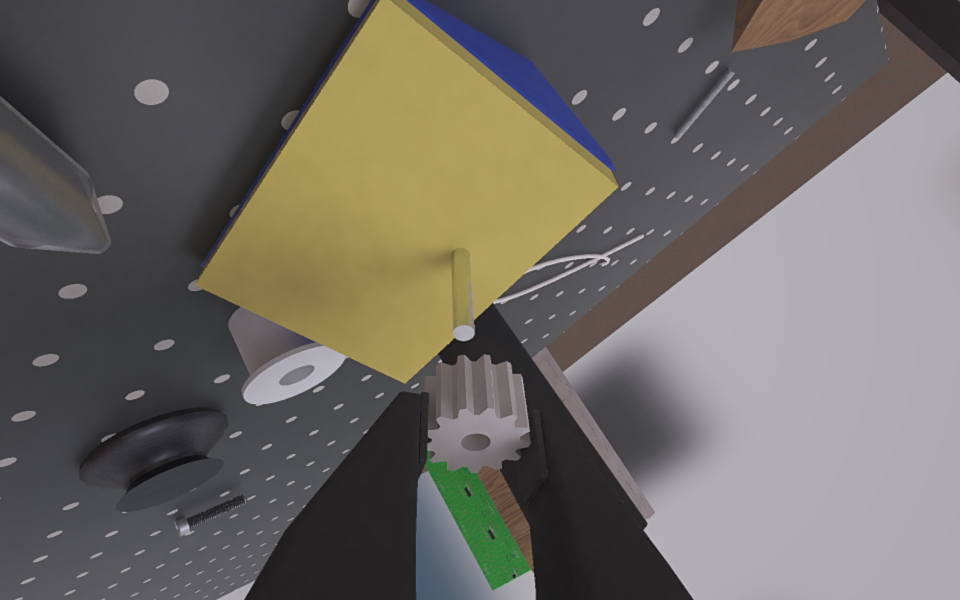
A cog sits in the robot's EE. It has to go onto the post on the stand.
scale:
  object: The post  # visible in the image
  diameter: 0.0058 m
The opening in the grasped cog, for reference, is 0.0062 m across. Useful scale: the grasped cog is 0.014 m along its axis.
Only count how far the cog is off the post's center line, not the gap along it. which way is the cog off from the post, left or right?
right
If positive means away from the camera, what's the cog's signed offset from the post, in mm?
-6.0 mm
